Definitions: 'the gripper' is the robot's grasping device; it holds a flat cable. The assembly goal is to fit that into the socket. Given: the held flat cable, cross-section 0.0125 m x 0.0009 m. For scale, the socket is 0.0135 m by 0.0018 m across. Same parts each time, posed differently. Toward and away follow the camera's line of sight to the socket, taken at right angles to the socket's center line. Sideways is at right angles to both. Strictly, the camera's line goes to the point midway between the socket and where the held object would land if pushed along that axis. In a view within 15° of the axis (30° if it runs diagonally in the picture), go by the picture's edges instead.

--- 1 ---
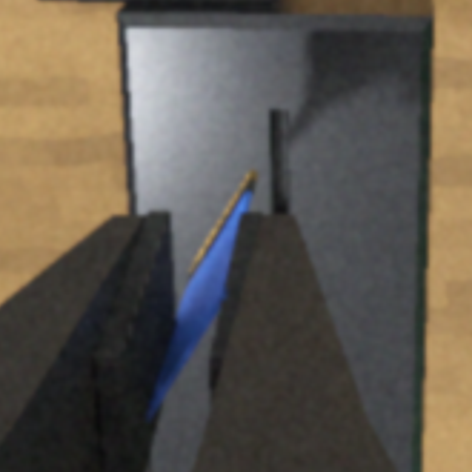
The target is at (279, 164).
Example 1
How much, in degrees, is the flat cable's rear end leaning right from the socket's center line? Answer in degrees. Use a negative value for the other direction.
1
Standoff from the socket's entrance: 21.6 mm

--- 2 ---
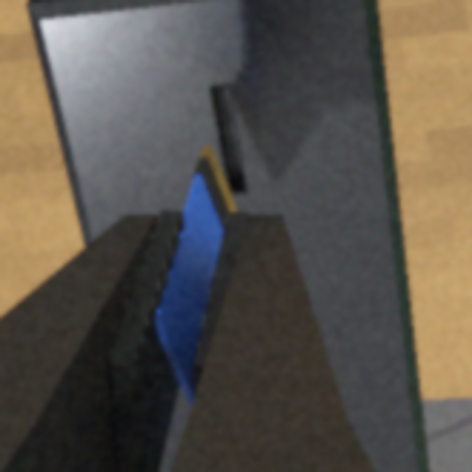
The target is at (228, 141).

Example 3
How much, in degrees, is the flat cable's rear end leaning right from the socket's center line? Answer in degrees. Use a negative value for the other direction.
-3
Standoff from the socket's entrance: 9.7 mm

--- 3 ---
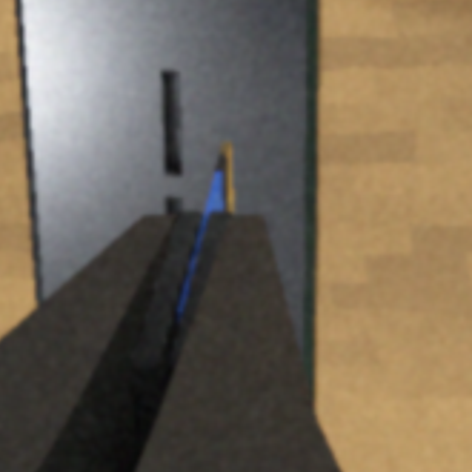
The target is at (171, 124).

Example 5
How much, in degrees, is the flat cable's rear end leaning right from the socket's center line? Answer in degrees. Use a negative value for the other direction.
0
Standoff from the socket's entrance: 29.8 mm

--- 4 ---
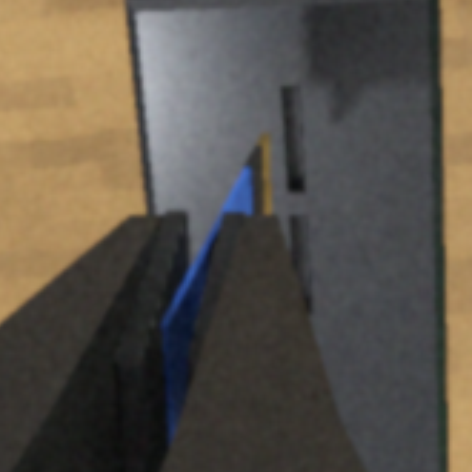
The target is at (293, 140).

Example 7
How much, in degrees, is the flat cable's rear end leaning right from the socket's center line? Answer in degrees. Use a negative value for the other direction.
-7
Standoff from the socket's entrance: 23.8 mm

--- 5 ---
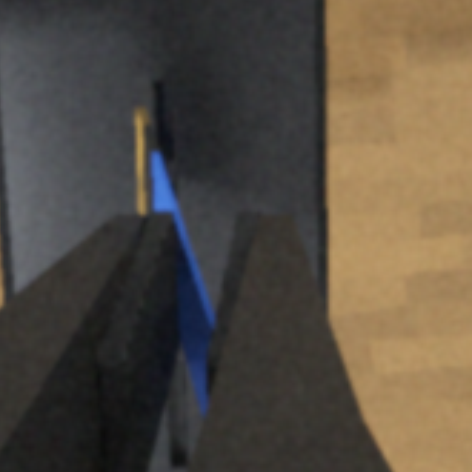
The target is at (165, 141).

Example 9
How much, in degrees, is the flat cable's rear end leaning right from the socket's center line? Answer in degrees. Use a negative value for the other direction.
8

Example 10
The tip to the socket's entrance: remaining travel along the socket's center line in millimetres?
Unclear when looking along the axis: probably 0 to 16 mm. A look from the side would settle it.

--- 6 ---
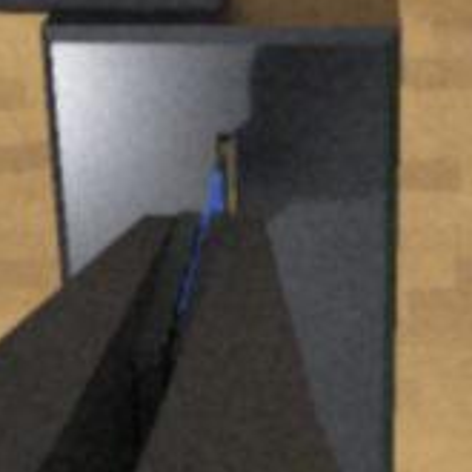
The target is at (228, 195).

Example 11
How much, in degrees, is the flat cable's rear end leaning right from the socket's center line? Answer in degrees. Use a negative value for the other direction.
0
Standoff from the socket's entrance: 0.4 mm

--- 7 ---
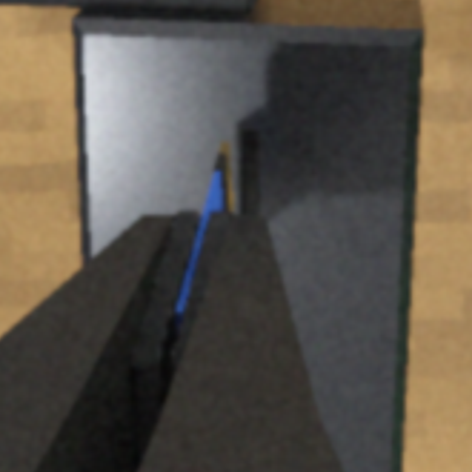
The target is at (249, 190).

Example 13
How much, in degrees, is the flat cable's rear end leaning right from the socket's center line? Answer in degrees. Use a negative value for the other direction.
1
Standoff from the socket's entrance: 3.8 mm

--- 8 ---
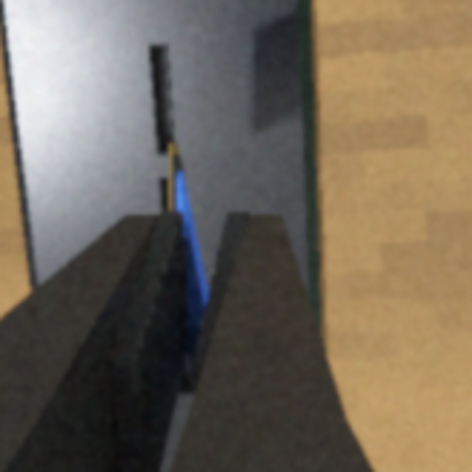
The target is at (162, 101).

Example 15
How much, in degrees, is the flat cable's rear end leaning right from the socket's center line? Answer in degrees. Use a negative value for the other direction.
9
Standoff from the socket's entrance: 24.2 mm
